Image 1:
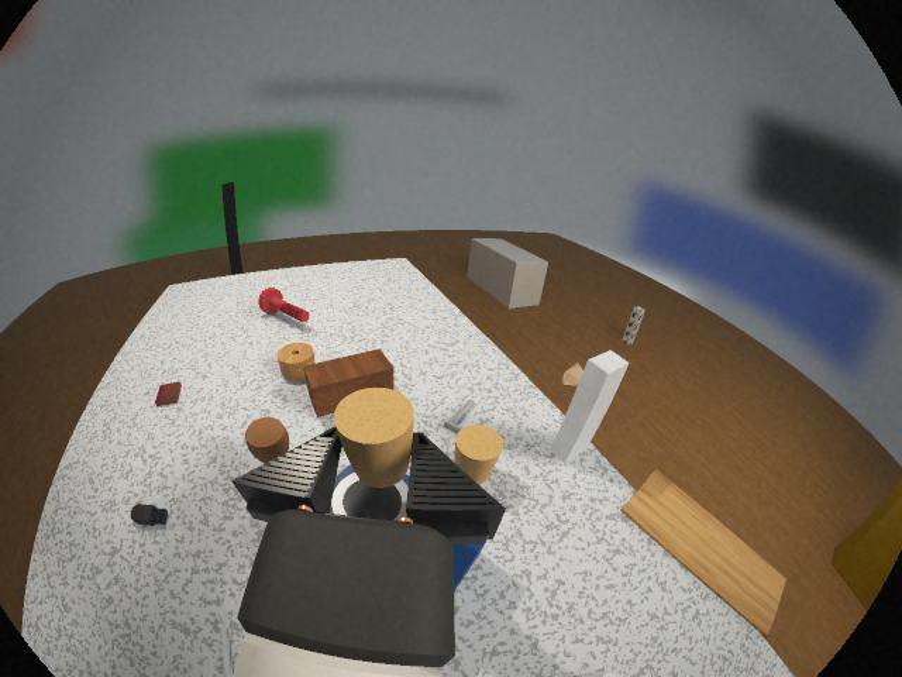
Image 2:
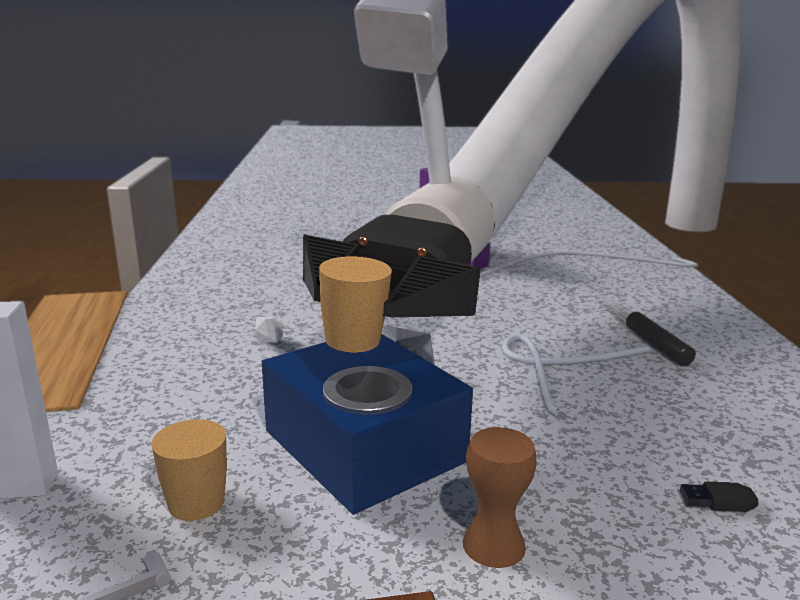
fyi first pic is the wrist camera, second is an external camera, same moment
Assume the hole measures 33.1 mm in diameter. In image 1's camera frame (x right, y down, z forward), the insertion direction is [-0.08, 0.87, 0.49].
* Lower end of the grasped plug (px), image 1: [381, 465]
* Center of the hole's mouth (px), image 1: [372, 501]
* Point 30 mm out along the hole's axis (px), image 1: [368, 471]
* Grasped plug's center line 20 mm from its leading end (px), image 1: [377, 440]
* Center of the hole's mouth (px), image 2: [367, 386]
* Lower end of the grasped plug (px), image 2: [352, 339]
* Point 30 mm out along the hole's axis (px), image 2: [367, 333]
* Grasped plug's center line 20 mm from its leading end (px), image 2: [354, 302]
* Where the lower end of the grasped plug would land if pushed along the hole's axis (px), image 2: [353, 389]
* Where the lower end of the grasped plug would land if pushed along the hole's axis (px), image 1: [383, 493]

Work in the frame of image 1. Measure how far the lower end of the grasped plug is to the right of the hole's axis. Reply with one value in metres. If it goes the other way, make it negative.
+0.0067

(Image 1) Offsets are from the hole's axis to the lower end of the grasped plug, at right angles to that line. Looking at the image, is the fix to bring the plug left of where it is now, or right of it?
The fix is to bring it left.

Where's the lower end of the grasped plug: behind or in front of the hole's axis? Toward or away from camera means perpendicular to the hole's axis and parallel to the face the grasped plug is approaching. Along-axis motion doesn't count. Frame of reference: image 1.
Behind

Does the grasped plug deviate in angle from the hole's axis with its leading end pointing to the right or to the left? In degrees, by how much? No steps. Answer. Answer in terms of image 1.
Right, 3 degrees

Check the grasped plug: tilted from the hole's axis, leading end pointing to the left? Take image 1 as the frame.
No

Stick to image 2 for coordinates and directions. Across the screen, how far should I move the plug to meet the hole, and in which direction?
7.5 mm to the right

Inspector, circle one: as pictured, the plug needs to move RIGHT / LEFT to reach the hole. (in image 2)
Right
